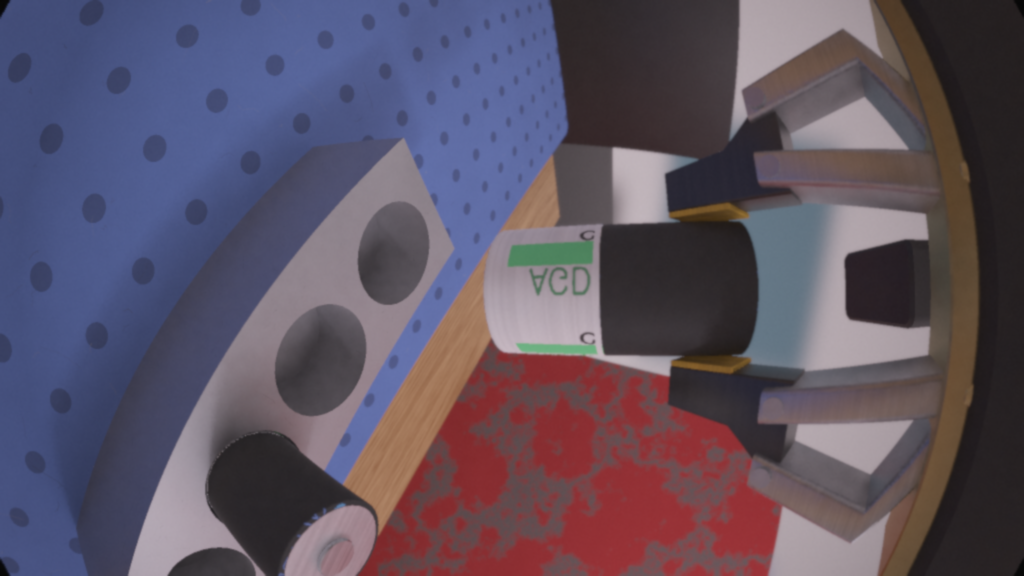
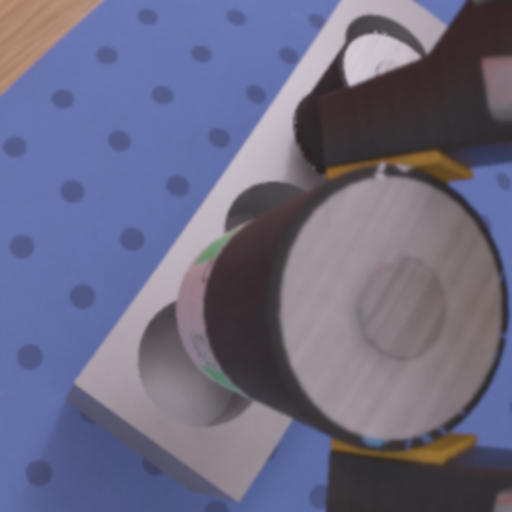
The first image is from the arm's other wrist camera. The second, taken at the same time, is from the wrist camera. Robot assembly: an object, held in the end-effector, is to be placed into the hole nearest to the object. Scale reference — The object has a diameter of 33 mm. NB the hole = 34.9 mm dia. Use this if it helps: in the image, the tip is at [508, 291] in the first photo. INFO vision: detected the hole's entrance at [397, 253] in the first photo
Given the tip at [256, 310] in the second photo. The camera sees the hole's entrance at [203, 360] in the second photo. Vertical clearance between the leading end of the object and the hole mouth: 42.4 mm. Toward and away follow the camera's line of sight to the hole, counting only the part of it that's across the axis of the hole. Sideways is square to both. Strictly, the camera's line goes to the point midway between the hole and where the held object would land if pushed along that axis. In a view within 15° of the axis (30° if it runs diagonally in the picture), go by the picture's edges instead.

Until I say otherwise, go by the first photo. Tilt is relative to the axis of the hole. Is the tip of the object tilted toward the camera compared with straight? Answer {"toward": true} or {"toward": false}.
{"toward": true}

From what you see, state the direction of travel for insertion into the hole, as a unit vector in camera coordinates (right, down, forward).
[-0.90, -0.20, 0.39]

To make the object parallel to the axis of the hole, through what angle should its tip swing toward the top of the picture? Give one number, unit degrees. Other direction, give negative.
12

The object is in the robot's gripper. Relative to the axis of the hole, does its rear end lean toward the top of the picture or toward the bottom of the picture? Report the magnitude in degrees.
12 deg up

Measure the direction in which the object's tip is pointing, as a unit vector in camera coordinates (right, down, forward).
[-0.94, 0.02, 0.35]

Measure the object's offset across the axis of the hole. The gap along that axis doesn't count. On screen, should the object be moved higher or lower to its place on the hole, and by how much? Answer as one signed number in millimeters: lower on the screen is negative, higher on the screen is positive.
+4 mm

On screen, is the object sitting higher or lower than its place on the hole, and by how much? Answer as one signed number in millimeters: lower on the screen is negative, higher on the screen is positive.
-4 mm

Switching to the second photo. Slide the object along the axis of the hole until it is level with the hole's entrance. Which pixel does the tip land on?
[204, 345]

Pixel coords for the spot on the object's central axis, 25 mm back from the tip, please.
[297, 309]

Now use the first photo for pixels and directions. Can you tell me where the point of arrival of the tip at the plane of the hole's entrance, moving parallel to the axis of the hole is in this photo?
[393, 265]

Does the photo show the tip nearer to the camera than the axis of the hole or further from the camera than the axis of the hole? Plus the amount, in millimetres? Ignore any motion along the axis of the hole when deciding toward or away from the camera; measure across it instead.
0 mm

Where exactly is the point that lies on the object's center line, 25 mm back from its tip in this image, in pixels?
[600, 290]

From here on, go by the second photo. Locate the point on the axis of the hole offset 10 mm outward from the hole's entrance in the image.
[213, 354]
